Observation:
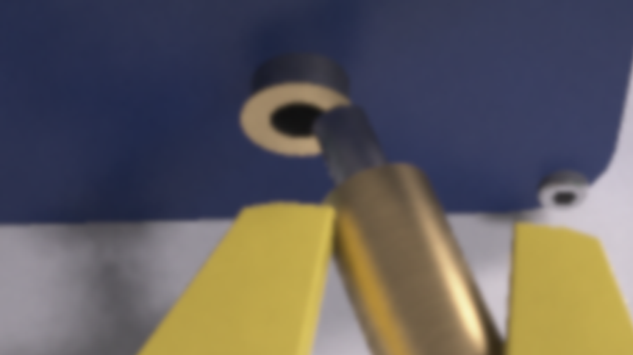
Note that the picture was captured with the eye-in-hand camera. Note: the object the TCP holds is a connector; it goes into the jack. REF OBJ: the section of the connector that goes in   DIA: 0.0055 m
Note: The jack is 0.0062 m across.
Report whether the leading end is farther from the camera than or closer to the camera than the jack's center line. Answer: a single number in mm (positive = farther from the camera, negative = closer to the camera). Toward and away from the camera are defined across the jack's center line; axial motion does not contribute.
-3.0

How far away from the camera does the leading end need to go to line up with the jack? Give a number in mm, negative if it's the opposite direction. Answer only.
3.0

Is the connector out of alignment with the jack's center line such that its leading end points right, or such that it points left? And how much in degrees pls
Left, 19 degrees

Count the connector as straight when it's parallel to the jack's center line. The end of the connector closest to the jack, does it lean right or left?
It leans left.

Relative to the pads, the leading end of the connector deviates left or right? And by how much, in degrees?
Left, 26 degrees

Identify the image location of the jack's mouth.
(299, 120)

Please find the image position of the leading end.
(337, 117)

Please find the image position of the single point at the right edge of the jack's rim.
(331, 120)

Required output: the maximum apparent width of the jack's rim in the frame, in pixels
62 px

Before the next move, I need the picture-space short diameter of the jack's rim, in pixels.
37 px

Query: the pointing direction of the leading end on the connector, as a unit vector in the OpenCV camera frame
[-0.40, -0.71, 0.58]

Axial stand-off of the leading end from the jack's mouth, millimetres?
1.9 mm
